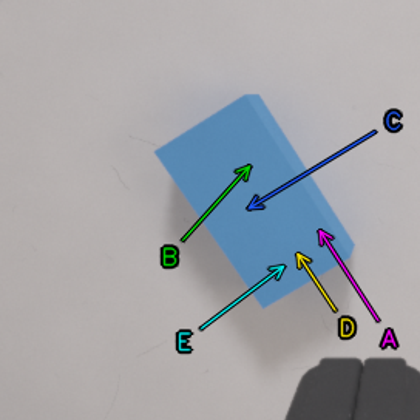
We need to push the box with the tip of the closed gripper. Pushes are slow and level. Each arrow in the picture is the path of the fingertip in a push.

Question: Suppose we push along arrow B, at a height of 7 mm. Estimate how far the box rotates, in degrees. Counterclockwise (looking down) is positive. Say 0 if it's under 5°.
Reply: -34
